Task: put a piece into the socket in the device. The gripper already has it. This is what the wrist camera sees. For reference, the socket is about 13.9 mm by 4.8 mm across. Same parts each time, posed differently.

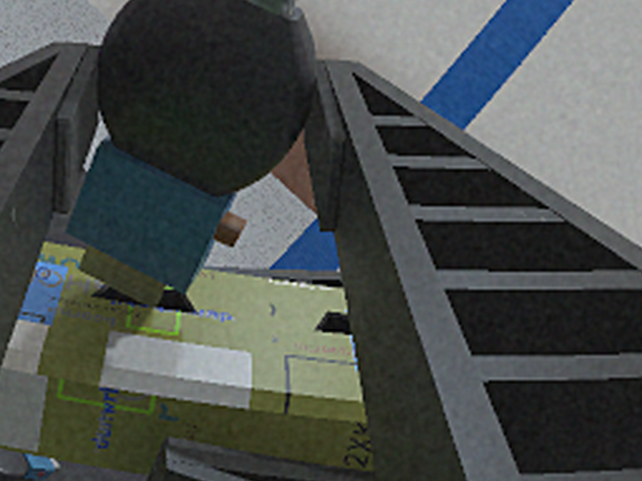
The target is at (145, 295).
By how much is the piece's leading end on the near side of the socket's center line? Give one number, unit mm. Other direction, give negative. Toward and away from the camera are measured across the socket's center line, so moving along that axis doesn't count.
+0.3

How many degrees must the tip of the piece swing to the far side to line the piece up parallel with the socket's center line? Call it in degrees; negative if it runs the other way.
-6

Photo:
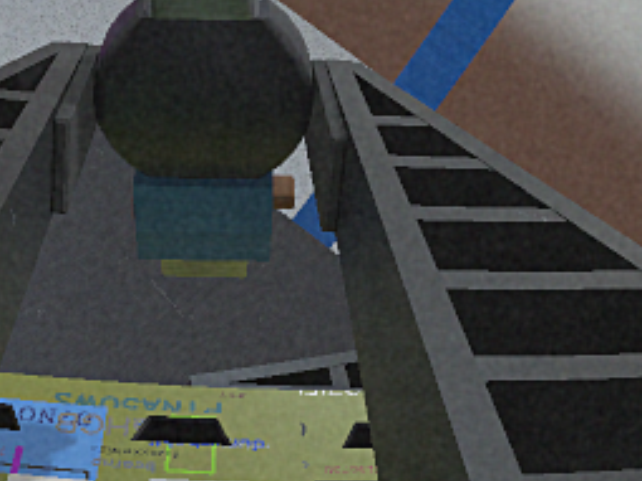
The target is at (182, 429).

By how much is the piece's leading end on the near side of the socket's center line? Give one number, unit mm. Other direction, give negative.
-10.2

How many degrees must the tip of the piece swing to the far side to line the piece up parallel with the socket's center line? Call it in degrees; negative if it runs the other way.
-13

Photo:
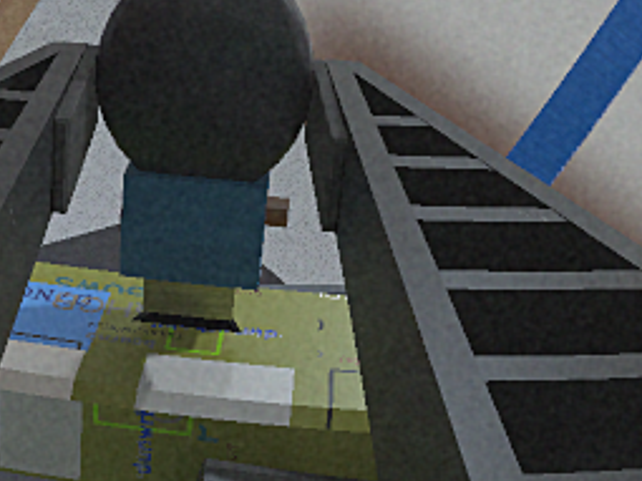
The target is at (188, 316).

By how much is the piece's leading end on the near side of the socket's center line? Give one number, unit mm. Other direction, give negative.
+0.4

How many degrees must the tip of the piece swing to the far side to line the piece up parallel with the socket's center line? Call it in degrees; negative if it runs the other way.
0

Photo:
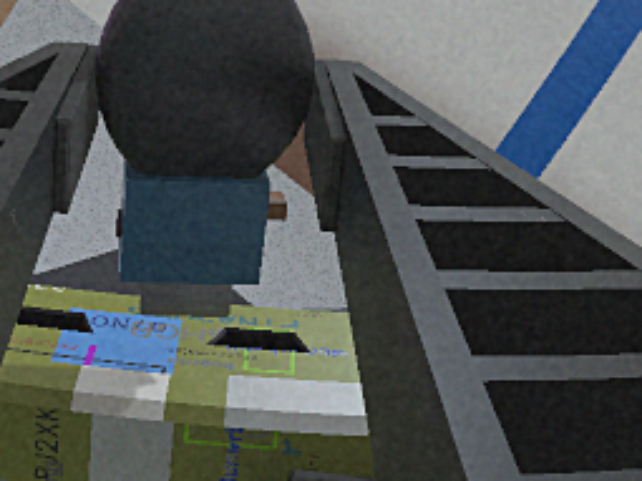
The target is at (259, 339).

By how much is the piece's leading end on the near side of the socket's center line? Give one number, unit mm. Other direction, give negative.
+8.9

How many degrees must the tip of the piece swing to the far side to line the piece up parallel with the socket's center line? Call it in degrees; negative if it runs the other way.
-1

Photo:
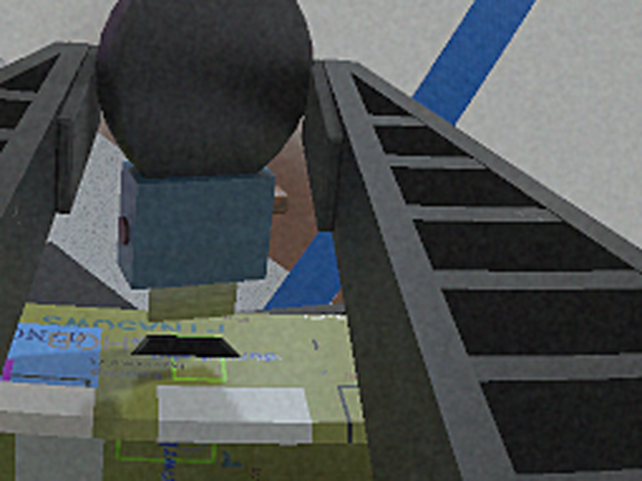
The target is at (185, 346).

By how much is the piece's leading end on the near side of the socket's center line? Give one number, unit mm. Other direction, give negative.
+0.4

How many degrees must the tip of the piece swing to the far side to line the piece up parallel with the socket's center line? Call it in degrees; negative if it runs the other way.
0

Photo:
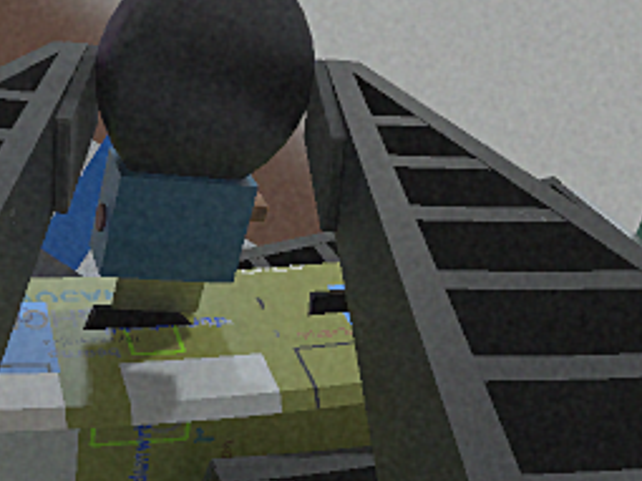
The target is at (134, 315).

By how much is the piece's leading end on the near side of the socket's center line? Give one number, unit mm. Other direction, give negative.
-2.0

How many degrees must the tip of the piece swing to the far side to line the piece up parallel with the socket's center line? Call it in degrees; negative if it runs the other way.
+3

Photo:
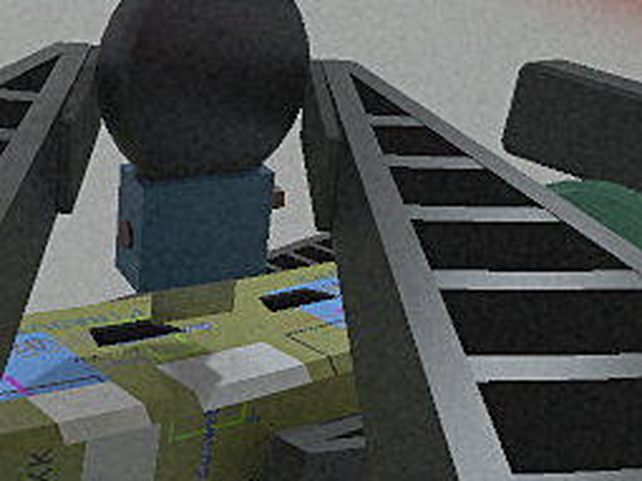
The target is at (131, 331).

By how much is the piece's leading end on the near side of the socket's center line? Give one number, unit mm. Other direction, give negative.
+0.1

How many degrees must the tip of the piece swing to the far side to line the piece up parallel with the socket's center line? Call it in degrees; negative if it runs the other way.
-7
